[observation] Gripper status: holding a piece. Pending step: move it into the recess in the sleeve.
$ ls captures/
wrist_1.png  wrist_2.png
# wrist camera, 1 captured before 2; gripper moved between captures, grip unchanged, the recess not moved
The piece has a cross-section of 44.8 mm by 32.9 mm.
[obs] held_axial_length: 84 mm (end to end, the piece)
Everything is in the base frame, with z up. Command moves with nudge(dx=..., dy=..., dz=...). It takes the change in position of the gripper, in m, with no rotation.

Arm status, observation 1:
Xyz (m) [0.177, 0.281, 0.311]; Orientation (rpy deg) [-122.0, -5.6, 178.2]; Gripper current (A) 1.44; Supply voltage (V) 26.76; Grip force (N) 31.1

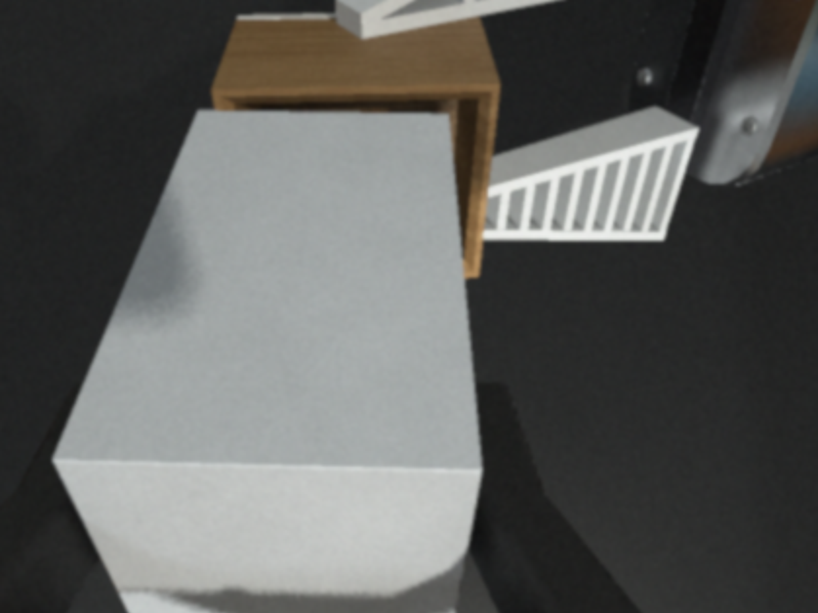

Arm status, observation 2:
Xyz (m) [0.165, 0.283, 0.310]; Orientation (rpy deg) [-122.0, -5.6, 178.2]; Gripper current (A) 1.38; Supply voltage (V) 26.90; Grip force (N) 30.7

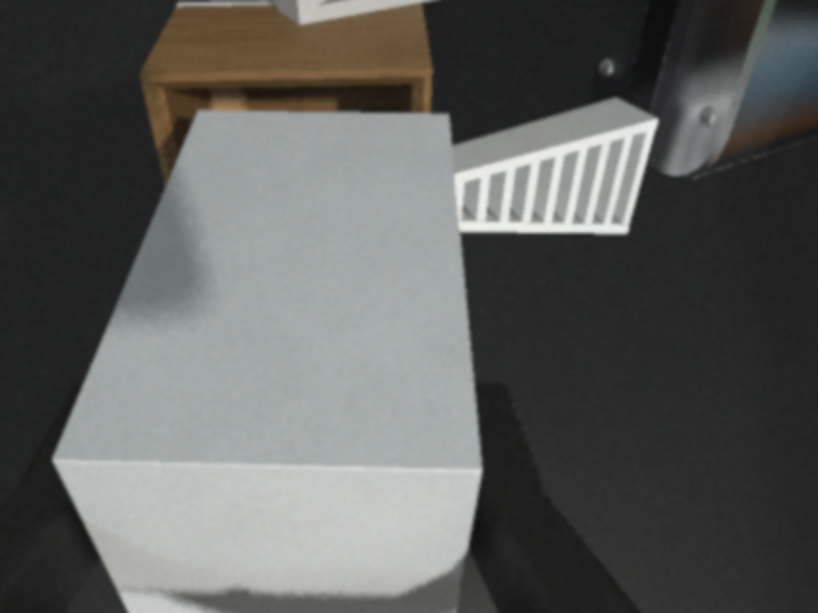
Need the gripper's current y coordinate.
0.283

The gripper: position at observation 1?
[0.177, 0.281, 0.311]
